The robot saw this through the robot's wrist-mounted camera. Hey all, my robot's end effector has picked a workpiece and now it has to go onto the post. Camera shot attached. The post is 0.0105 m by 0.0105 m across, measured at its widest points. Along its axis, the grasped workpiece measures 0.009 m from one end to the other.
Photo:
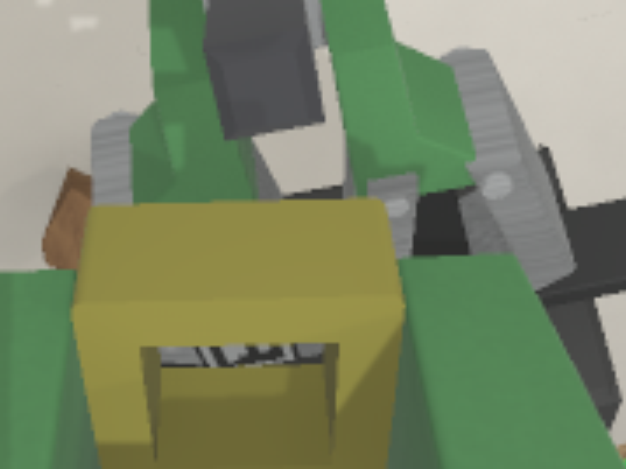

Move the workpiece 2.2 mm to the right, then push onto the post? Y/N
No. Swing the workpiece's tail end 9 deg nearer to the camera, pivoting on its leading end. Turn it 10 deg anticlockwise, as seen from its tail end. Then make that move, and slide it straight on.

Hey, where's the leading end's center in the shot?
(240, 308)

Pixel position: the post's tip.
(265, 92)

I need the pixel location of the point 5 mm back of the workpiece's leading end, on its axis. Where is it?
(240, 362)

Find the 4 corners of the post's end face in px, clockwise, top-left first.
(221, 65), (294, 51), (308, 118), (237, 131)

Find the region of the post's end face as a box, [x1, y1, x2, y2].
[221, 51, 308, 131]

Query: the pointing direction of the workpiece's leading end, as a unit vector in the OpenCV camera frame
[-0.03, -0.60, 0.80]

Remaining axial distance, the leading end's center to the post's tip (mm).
36.7 mm

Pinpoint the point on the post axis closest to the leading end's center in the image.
(273, 306)

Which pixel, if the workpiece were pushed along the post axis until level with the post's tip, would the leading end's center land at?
(242, 93)

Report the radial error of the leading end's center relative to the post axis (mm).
2.2

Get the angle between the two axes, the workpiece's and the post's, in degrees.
9
